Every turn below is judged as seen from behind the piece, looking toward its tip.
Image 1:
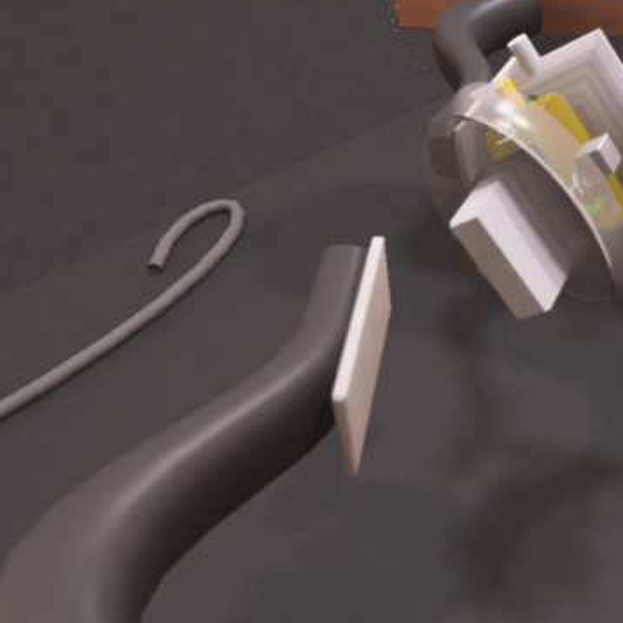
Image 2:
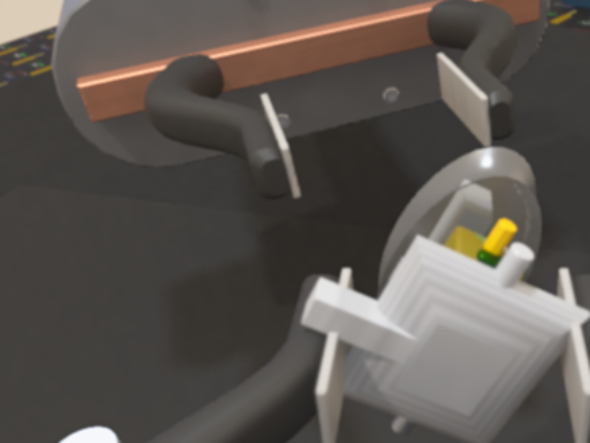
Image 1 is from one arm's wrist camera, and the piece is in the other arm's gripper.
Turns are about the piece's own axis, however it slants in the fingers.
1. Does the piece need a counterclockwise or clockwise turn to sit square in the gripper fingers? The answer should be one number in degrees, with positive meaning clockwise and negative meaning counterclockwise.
-28

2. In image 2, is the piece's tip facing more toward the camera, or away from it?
Away

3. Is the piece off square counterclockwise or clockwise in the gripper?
Clockwise
